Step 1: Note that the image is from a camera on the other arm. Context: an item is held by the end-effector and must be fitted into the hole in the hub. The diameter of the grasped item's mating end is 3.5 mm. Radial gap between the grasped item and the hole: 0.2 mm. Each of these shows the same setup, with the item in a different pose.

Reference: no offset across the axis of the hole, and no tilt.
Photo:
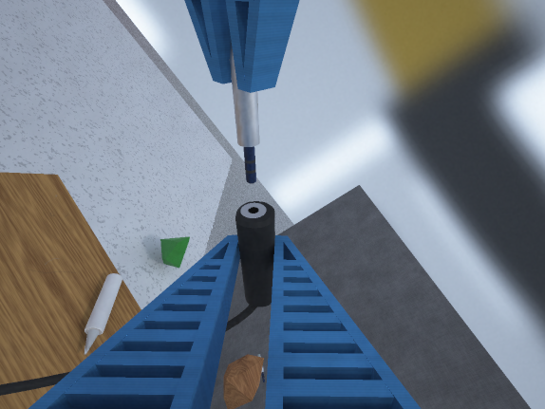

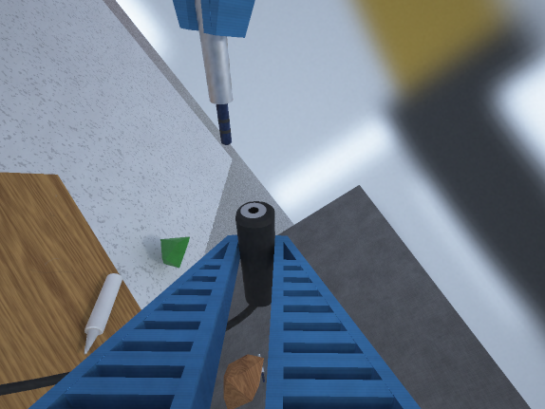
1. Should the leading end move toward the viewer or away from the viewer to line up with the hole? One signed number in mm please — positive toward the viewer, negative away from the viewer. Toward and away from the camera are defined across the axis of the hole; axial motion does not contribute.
6.7
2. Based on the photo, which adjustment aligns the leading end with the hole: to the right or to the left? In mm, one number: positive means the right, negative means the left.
6.9
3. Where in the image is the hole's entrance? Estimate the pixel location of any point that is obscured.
(253, 210)
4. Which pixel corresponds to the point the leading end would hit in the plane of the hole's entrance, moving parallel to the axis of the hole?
(233, 201)
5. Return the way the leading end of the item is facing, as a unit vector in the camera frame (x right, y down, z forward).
[-0.03, 0.72, 0.69]

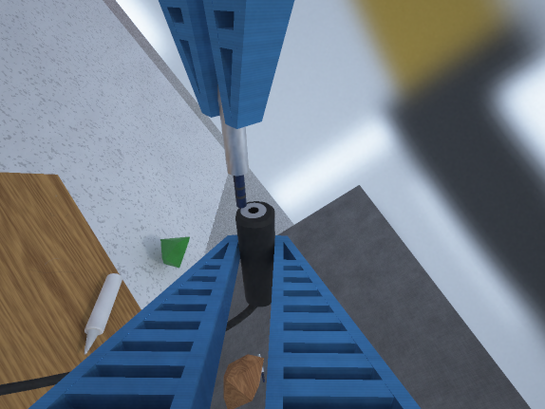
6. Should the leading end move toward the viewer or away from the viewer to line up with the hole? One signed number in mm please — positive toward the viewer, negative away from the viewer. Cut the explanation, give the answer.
-3.0
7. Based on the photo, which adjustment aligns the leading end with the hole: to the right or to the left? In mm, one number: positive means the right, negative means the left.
4.0
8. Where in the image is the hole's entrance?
(253, 210)
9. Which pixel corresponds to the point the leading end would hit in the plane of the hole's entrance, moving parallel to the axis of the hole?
(242, 216)
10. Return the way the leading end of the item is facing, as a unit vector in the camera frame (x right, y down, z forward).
[-0.01, 0.78, 0.63]

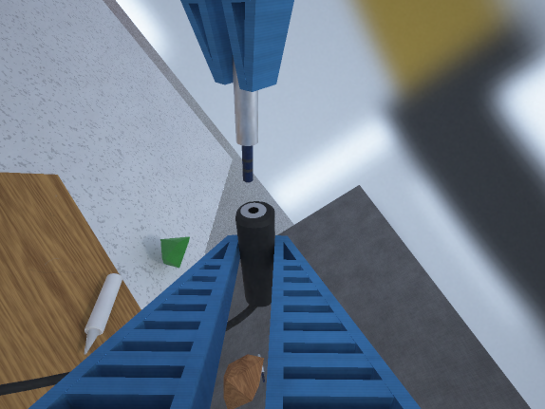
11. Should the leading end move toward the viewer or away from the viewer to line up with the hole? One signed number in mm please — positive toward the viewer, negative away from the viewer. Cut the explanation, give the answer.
0.7
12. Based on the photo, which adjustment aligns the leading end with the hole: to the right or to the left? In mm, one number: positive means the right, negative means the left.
1.1
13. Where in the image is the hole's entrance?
(253, 210)
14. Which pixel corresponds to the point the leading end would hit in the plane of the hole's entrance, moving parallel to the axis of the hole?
(250, 209)
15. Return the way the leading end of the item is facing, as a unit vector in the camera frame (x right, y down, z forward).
[-0.06, 0.79, 0.62]

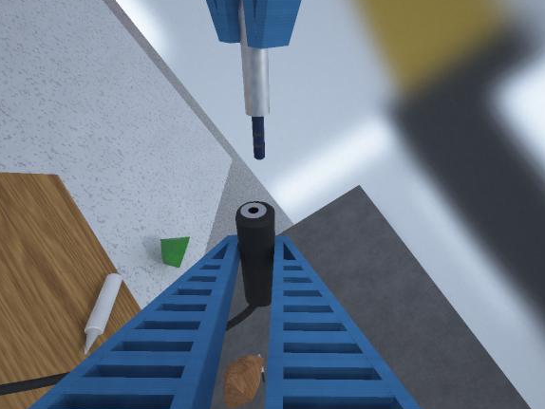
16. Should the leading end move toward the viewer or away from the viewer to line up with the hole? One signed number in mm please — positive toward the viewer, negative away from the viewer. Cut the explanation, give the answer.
-1.6
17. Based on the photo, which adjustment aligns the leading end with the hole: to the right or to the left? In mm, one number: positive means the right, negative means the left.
-3.1
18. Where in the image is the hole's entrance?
(253, 210)
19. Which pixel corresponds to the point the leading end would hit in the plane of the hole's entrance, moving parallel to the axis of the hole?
(262, 212)
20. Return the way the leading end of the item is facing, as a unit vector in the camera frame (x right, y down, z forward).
[-0.01, 0.78, 0.63]

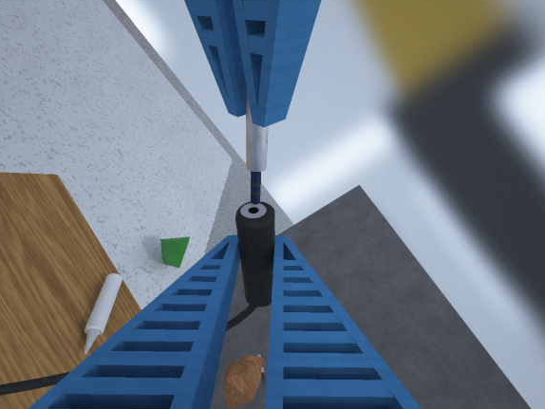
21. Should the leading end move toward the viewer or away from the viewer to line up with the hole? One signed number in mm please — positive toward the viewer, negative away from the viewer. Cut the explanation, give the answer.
0.6
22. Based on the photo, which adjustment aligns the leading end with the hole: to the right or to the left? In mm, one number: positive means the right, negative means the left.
-0.8
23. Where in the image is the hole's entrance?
(253, 210)
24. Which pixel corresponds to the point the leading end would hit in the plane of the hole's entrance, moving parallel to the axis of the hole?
(255, 209)
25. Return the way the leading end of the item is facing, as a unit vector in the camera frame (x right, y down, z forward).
[-0.08, 0.80, 0.59]

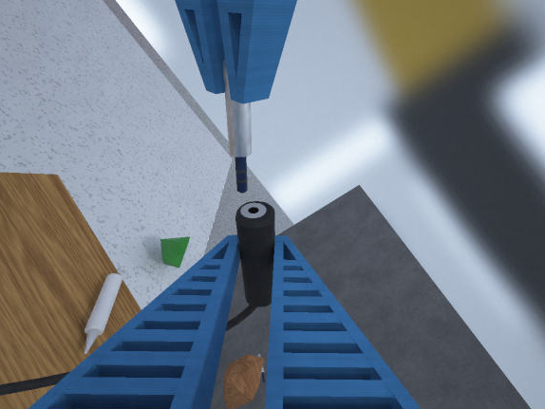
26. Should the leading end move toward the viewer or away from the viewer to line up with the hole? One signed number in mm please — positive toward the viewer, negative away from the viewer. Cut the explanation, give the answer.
-2.3
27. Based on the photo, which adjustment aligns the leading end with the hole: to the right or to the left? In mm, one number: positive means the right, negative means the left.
3.3
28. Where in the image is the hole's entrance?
(253, 210)
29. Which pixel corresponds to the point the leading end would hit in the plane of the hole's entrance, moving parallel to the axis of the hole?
(244, 214)
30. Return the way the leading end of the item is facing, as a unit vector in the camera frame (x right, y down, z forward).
[-0.05, 0.78, 0.63]

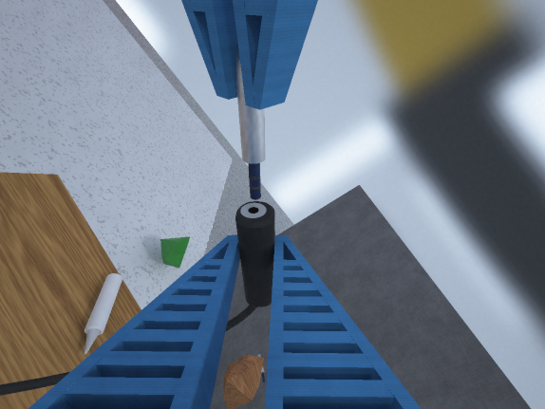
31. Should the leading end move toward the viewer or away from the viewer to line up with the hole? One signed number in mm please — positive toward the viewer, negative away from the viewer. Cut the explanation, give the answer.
-6.9
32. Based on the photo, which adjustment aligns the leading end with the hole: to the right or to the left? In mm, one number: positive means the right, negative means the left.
-1.0
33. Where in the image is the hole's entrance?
(253, 210)
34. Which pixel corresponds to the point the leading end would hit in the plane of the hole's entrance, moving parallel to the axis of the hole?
(257, 221)
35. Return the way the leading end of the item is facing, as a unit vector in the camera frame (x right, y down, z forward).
[-0.02, 0.78, 0.63]
